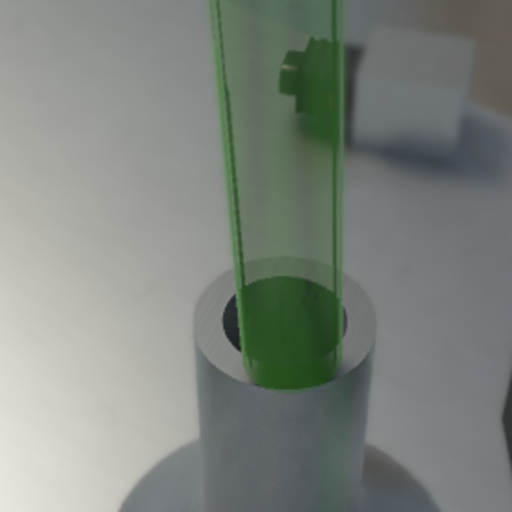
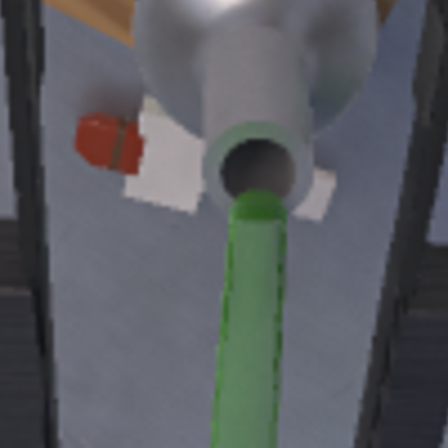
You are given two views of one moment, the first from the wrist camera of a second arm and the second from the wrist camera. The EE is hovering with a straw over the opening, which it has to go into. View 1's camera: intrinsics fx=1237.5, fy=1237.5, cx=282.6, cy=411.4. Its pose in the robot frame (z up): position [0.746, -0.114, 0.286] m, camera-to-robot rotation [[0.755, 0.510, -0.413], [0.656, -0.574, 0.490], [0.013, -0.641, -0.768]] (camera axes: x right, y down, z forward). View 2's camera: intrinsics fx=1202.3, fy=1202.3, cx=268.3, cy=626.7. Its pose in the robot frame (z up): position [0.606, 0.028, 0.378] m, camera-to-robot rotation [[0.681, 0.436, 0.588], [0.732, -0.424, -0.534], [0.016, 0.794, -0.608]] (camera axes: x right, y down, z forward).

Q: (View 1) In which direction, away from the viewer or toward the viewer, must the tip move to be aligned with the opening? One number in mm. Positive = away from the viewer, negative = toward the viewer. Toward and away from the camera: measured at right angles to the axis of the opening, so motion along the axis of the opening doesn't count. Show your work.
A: View 1: tip at (292, 354), opening at (285, 319)
View 2: tip at (258, 214), opening at (258, 173)
Let g be the gap along the axis, d the offset away from view 1's camera, and s the offset to the right in view 1
s ≈ 0.8 mm
In view 1 it looks -3.4 mm out along the axis: 0.7 g + 0.72 d = -3.4
In view 2 it looks 6.6 mm out along the axis: 0.53 g - 0.84 d + 0.12 s = 6.6
Solving: g = 1.9 mm, d = -6.6 mm
Answer: 6.6
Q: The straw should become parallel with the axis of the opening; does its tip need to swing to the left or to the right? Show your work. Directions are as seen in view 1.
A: Tip at (292, 354)
30 mm back along its center line: (280, 103)
If it were straight, that would be at (299, 94)
The difference has a component of 18.1 px to the left
At about 12.86 px/mm, that's 18.1 / 12.86 = 1.4 mm
Its tail end leans asin(1.4 / 30) = 3° that way, so its tip points to the right
Answer: left
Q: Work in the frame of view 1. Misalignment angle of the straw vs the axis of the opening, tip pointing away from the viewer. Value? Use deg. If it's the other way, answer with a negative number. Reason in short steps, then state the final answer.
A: If it were straight, the straw would be seen about 42° from end-on
It's seen about 40° from end-on
Its tail end leans 42 - 40 = 2° toward the viewer, so its tip points away from the viewer
Answer: 2
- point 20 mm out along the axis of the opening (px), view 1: (288, 162)
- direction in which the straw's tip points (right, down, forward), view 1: [0.03, 0.61, 0.79]
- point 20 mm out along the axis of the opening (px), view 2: (259, 245)
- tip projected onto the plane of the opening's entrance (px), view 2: (258, 208)
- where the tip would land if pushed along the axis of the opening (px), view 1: (291, 367)
